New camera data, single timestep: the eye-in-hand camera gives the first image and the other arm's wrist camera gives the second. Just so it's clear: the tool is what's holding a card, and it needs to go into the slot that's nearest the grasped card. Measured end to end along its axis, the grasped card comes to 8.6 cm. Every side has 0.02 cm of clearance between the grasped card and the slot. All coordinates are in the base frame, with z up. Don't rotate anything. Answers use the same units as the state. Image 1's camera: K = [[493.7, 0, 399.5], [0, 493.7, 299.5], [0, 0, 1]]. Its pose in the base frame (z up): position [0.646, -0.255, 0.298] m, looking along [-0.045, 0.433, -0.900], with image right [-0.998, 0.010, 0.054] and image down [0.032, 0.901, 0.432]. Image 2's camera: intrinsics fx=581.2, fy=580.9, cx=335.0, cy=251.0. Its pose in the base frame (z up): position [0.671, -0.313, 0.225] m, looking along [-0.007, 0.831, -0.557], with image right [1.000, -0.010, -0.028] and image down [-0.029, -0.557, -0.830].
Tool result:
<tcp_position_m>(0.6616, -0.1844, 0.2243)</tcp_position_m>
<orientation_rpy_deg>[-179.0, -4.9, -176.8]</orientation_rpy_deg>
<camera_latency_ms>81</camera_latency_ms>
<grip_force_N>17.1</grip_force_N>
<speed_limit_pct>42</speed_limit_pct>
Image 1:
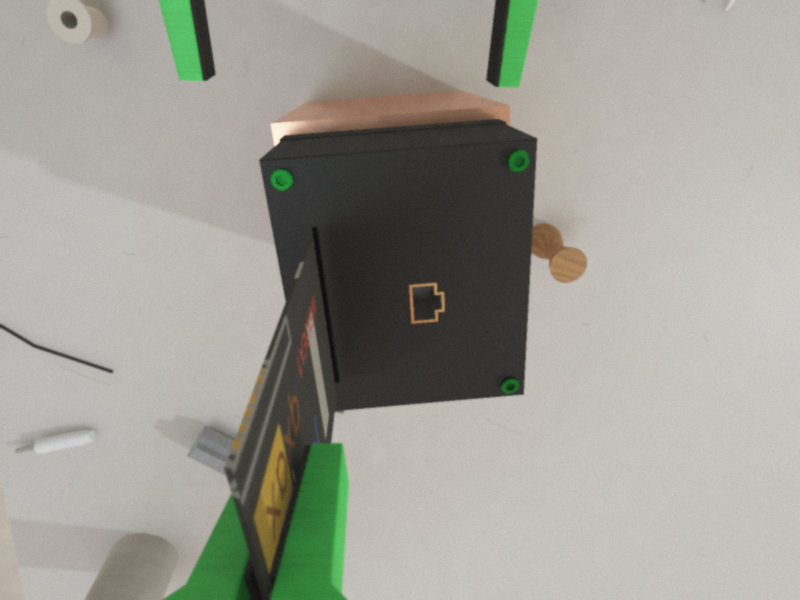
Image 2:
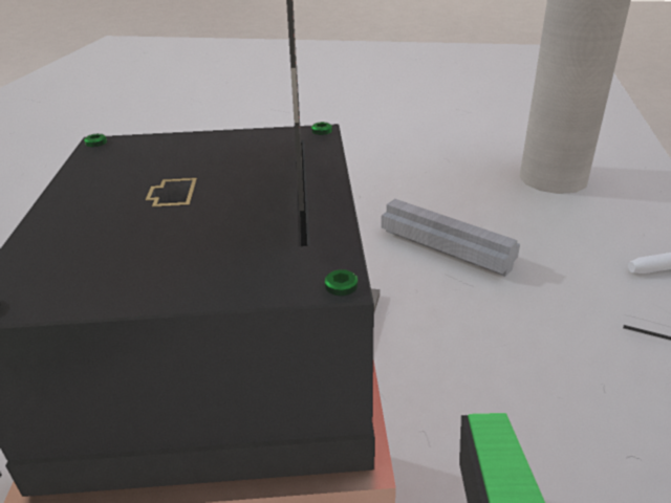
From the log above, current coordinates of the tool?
(0.6616, -0.1844, 0.2243)

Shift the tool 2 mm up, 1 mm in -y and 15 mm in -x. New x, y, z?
(0.6466, -0.1854, 0.2263)

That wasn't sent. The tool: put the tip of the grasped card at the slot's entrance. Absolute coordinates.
(0.6616, -0.1844, 0.2164)
